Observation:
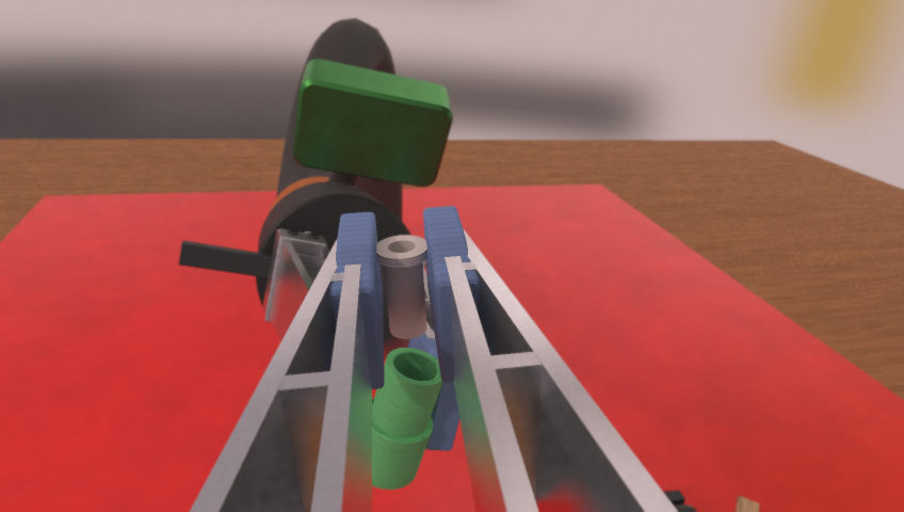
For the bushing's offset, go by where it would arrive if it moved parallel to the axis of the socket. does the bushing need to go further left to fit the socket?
no
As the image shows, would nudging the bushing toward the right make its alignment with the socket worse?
No
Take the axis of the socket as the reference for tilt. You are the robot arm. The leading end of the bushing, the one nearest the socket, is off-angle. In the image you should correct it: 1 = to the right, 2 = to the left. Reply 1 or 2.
2
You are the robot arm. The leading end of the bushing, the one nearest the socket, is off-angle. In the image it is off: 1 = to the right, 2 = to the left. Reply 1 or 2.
1
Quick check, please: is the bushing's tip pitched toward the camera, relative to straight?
No
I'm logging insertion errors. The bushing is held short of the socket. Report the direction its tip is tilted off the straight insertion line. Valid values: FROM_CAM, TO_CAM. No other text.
FROM_CAM
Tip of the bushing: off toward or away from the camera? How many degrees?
Away, 6°
